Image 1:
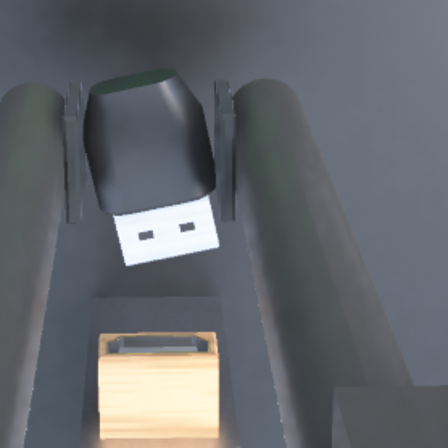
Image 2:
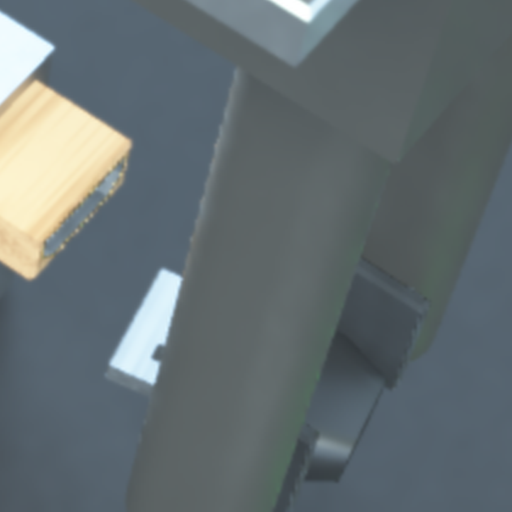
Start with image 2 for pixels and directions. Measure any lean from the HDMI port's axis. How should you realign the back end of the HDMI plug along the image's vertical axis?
Tilt it down

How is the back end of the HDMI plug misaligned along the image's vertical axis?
Tilted up

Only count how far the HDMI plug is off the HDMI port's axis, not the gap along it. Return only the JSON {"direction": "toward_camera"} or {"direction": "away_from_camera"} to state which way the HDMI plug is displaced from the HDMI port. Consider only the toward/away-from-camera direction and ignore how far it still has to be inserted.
{"direction": "away_from_camera"}

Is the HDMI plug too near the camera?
No

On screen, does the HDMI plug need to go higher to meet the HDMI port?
Yes

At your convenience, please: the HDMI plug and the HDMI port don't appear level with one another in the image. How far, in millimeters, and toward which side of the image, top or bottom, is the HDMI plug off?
Toward the bottom, 7.4 mm

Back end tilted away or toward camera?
away
